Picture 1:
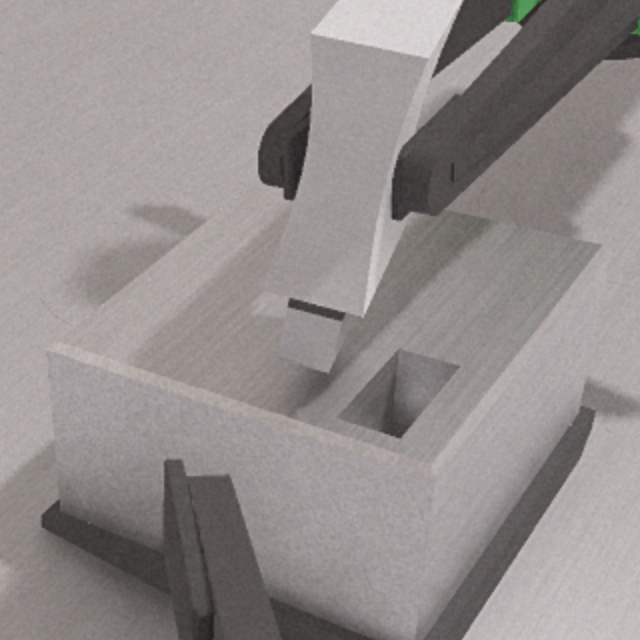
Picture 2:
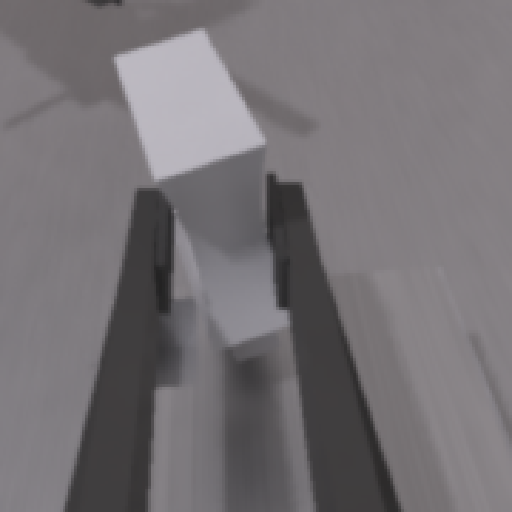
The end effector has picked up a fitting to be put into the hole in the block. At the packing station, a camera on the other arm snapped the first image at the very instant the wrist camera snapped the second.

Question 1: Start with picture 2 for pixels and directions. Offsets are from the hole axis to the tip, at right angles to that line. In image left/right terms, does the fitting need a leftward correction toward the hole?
Yes

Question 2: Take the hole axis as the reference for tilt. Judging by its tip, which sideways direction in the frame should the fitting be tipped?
Left

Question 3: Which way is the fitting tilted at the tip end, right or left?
Right

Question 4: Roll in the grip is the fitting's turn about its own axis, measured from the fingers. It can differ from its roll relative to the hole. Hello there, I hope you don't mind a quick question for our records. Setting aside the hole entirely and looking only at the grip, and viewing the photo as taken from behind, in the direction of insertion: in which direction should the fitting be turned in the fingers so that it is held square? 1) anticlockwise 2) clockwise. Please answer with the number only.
2

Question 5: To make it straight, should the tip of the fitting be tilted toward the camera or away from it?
The tip should be tilted 5° toward the camera.

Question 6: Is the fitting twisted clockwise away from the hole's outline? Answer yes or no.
No
